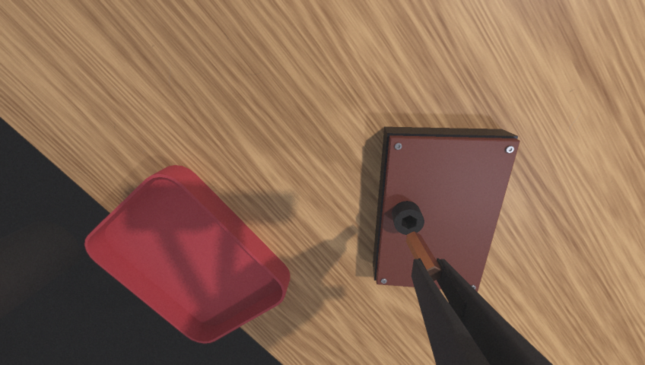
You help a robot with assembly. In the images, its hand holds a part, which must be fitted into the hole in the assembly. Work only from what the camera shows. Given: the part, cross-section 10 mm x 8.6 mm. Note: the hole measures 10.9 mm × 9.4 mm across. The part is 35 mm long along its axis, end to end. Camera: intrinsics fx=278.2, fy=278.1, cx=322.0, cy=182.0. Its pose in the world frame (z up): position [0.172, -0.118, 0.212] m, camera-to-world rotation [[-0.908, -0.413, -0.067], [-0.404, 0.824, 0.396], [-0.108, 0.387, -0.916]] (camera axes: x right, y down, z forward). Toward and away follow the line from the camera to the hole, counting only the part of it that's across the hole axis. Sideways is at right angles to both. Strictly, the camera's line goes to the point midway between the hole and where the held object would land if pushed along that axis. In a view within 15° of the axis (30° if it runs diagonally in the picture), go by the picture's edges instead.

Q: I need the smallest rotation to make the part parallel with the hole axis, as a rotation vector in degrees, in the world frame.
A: [-4, 5, 0]
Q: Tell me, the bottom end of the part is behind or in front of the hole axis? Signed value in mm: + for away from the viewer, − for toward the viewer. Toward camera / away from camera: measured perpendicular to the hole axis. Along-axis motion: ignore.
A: -0.6
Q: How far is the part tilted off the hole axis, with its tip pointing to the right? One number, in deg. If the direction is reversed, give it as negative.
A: -6
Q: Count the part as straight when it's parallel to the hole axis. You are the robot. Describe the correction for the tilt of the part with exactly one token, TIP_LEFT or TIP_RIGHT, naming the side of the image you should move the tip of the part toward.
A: TIP_RIGHT
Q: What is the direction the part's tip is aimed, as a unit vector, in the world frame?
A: [0.09, 0.07, -0.99]
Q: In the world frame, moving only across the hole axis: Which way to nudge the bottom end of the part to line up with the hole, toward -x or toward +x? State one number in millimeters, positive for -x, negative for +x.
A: 0.9
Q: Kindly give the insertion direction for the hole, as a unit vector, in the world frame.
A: [0.00, 0.00, -1.00]
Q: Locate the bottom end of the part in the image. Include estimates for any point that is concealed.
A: (412, 237)
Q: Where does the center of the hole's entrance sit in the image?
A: (409, 222)
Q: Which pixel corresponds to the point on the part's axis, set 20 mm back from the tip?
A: (423, 257)
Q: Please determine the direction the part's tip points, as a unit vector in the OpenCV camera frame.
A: [0.00, -0.36, 0.93]
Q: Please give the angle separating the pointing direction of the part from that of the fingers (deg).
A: 0 degrees
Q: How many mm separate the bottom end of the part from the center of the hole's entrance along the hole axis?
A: 18.7 mm
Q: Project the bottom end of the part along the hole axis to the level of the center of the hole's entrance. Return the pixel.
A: (407, 222)
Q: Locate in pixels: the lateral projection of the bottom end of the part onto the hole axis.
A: (414, 238)
